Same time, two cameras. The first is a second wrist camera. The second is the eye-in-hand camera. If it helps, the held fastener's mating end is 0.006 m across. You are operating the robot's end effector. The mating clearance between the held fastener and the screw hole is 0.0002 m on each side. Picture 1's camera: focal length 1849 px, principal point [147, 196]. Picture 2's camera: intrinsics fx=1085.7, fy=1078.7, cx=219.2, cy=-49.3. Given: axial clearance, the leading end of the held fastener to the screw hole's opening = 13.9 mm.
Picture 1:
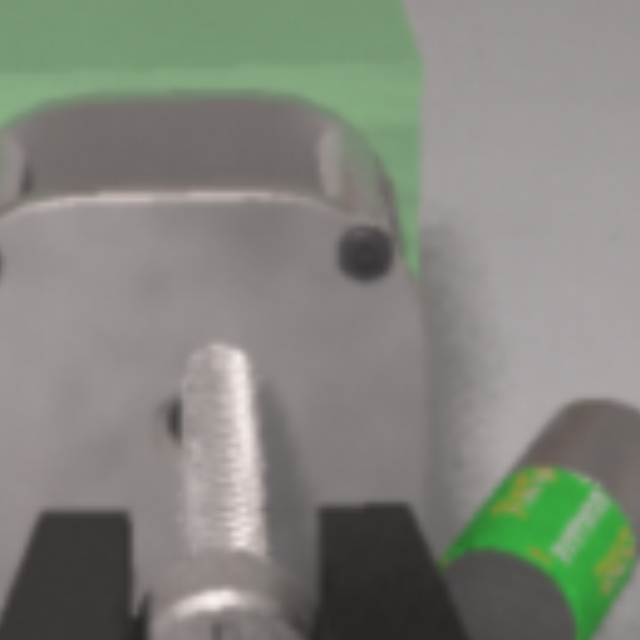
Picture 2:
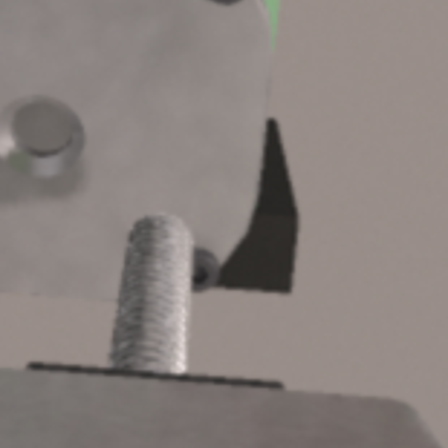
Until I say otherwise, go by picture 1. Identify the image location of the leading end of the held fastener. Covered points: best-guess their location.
[220, 378]
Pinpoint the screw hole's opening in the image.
[203, 431]
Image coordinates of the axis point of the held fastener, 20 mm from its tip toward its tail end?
[224, 524]
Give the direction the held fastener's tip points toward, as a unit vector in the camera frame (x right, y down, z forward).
[0.02, -0.40, 0.91]
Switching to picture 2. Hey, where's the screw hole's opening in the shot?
[39, 136]
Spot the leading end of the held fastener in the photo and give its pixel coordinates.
[160, 239]
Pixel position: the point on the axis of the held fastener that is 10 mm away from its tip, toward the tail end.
[153, 310]
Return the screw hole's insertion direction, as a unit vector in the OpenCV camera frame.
[0.01, -0.32, 0.95]
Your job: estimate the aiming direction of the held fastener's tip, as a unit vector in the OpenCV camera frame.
[0.01, -0.32, 0.95]
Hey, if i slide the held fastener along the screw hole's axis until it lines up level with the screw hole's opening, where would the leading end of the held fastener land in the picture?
[168, 161]
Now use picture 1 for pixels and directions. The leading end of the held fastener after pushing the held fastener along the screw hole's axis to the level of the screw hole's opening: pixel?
[218, 297]
